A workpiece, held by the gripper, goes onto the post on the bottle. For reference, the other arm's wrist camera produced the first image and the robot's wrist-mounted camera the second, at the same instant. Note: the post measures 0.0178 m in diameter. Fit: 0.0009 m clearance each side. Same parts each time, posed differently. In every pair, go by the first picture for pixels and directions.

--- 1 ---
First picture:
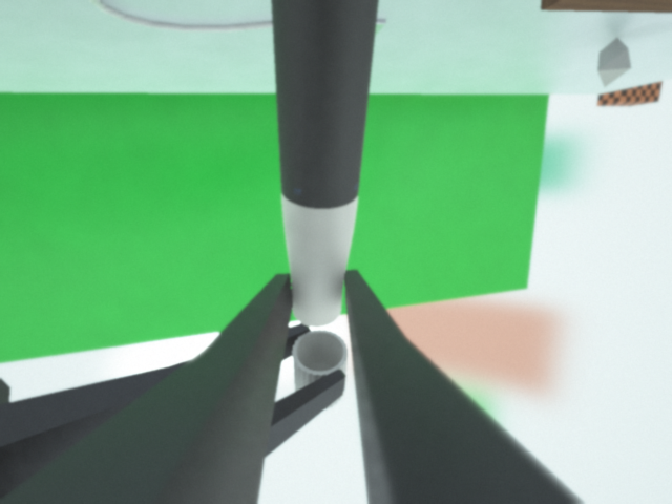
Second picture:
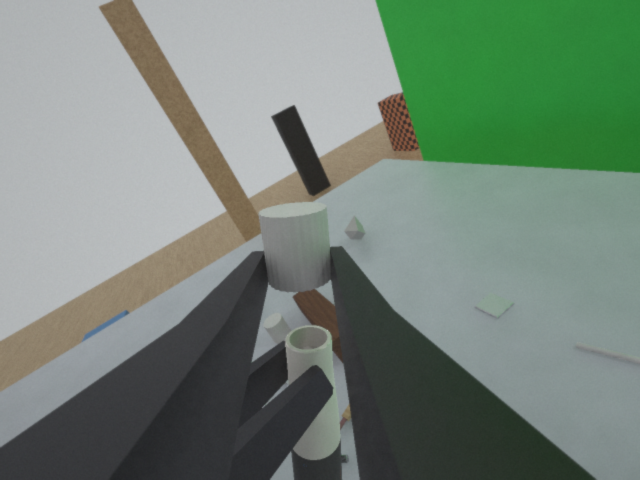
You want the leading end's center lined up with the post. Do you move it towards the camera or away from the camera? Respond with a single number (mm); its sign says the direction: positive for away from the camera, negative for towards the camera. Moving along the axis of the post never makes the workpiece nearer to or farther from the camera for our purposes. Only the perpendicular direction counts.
+0.4

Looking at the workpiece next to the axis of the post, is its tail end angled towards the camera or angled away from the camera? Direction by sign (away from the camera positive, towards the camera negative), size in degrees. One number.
-1.9

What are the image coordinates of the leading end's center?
[320, 350]

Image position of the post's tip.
[316, 309]

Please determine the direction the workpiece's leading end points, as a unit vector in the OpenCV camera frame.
[0.03, -0.81, -0.59]

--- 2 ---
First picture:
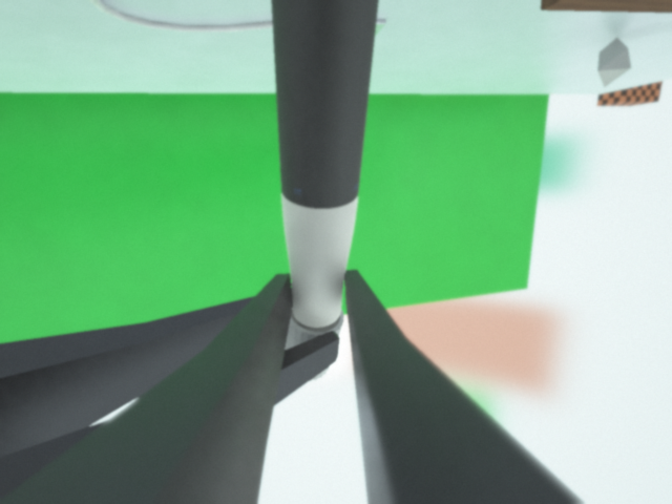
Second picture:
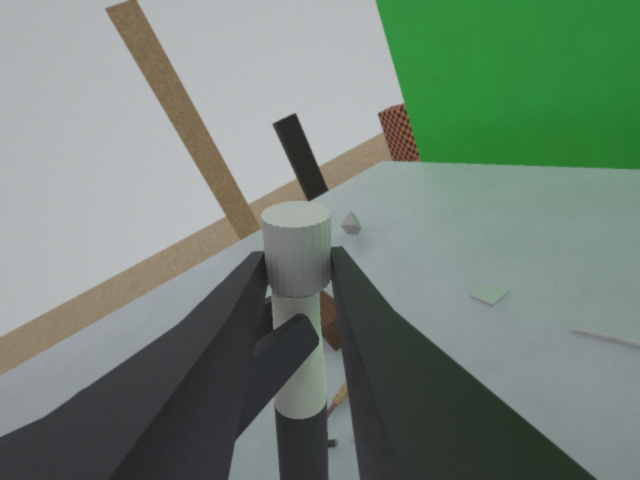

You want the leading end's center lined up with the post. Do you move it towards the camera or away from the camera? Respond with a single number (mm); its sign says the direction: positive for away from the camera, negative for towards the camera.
-1.6

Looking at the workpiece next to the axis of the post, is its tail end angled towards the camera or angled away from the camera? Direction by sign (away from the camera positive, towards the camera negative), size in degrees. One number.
-6.1

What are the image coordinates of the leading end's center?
[315, 312]

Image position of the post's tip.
[316, 309]

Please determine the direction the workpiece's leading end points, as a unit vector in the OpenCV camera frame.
[0.22, -0.83, -0.51]

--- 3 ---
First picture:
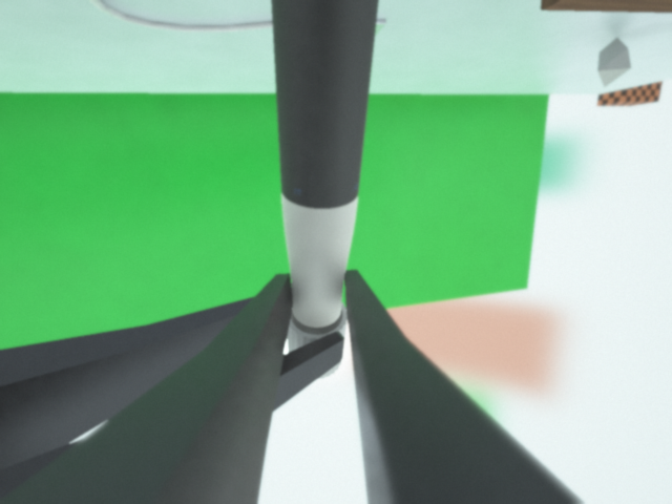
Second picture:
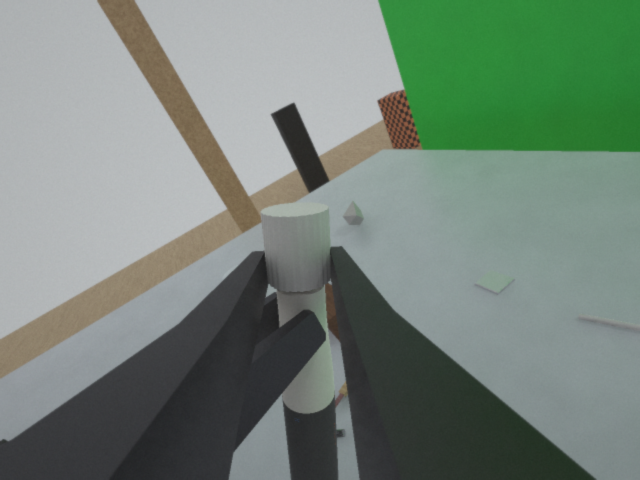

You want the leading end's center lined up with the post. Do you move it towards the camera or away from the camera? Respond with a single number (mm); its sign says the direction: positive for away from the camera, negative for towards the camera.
0.0

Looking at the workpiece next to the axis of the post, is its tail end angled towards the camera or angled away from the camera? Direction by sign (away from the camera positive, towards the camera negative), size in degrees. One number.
0.0

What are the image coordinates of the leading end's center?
[316, 313]

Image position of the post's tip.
[316, 309]

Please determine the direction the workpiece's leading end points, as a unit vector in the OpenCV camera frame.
[0.05, -0.79, -0.61]

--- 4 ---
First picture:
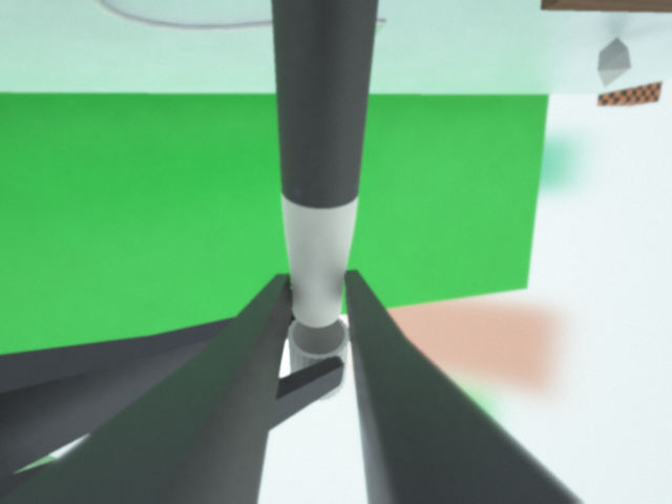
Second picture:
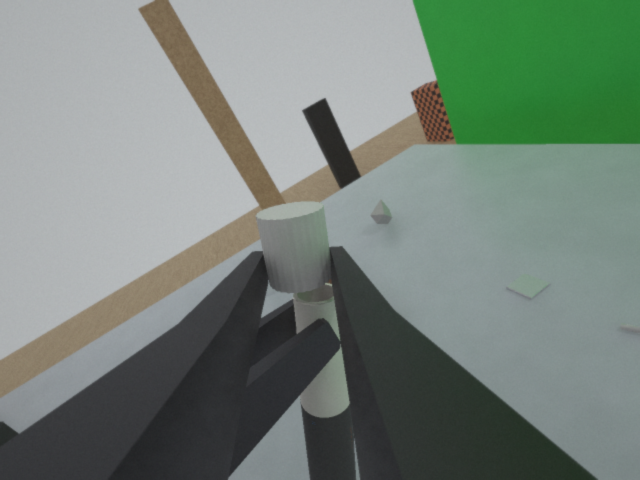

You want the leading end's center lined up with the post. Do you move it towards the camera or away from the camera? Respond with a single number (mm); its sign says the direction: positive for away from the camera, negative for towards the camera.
+5.2

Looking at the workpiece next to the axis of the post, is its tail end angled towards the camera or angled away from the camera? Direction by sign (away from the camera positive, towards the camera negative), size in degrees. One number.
-3.3

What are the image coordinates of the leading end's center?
[318, 333]

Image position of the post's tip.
[316, 309]

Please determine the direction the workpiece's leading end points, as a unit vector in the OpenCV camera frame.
[0.04, -0.82, -0.56]

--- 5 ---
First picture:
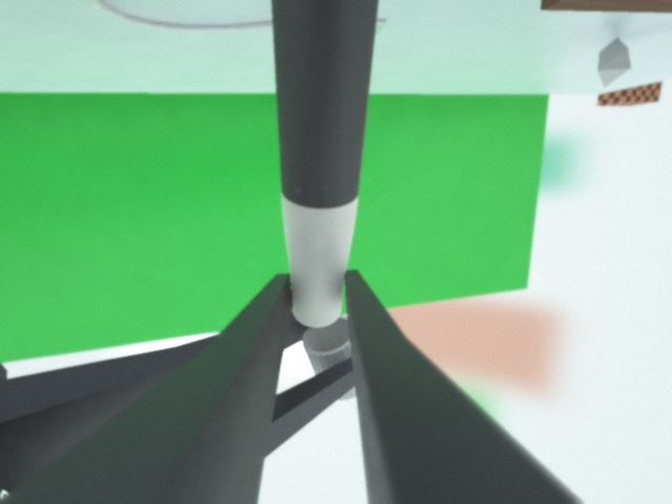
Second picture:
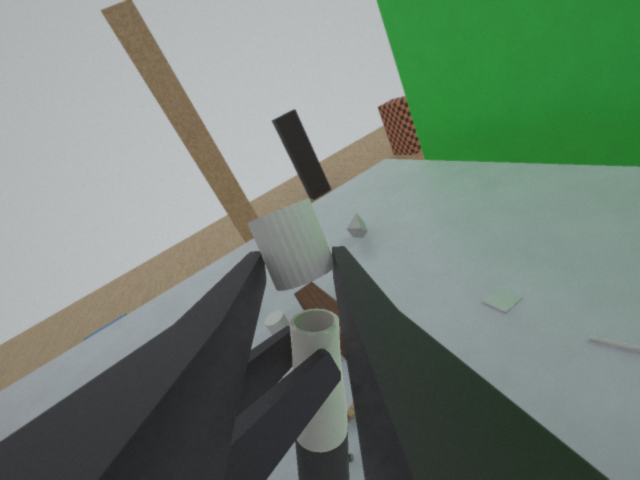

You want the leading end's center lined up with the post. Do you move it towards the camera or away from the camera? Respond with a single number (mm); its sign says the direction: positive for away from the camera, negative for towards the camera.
-1.0

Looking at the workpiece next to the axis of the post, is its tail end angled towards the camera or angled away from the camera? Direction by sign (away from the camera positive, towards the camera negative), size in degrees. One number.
-10.4

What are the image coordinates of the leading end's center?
[329, 333]

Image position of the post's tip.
[316, 309]

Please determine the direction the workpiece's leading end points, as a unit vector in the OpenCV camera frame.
[-0.27, -0.86, -0.44]
